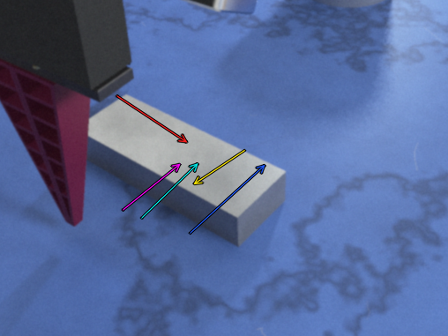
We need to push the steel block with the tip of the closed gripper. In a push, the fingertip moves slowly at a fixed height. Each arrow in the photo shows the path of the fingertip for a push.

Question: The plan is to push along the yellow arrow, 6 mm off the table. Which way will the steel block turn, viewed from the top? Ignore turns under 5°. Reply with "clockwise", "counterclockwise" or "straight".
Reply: clockwise
